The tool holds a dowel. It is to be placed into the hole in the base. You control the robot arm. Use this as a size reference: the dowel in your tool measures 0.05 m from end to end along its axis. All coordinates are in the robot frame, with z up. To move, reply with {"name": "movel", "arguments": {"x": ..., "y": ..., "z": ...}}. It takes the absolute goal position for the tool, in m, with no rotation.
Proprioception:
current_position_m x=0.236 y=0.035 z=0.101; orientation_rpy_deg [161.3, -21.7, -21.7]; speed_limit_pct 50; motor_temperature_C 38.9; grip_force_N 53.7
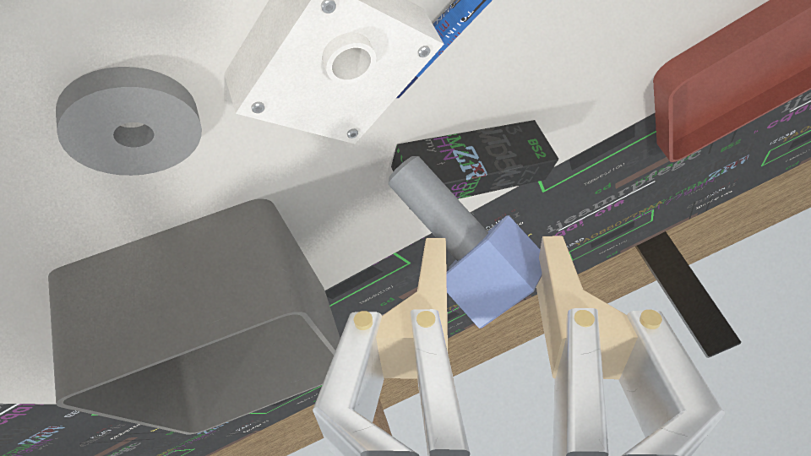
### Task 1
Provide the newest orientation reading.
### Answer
[161.3, -21.7, -21.7]
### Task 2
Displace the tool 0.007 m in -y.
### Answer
{"name": "movel", "arguments": {"x": 0.236, "y": 0.028, "z": 0.101}}
